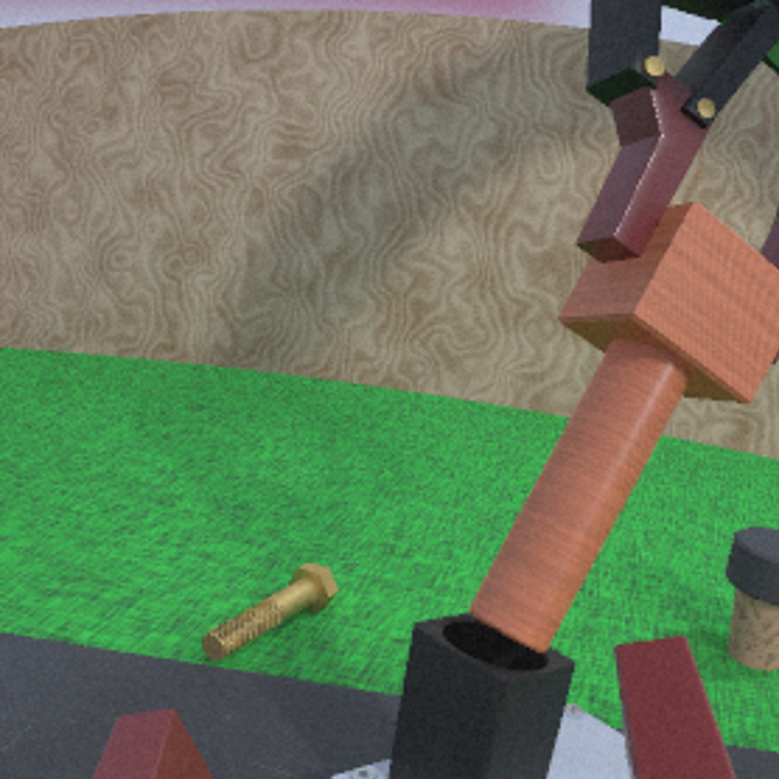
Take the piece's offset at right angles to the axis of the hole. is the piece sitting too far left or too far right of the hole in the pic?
too far right
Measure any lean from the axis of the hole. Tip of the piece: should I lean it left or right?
Right.
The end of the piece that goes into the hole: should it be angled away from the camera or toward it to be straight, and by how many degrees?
Away from the camera, 19°
